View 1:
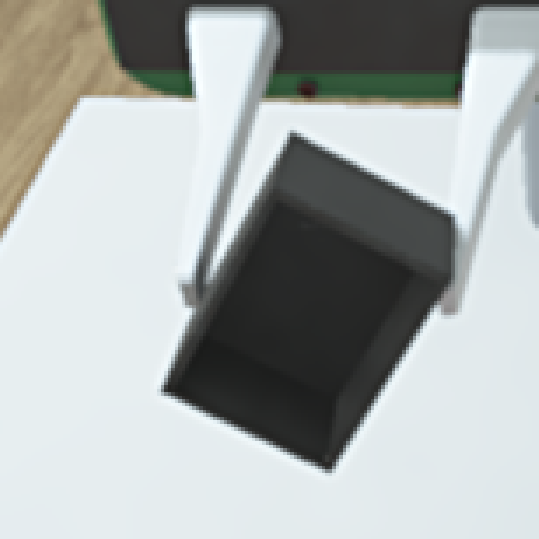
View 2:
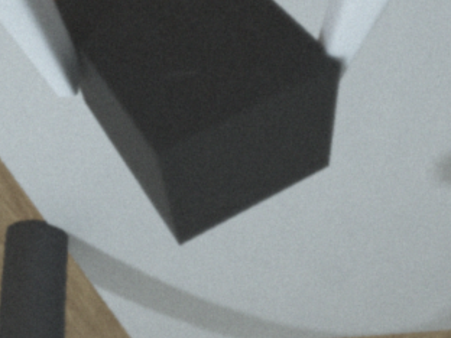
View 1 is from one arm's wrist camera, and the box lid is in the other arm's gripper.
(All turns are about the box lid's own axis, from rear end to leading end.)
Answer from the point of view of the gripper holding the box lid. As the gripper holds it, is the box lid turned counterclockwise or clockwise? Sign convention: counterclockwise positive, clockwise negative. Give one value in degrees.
30
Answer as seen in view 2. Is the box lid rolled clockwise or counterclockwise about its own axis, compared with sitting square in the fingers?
counterclockwise
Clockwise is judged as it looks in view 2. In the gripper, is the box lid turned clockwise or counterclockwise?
counterclockwise
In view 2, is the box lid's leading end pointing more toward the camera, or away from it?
away
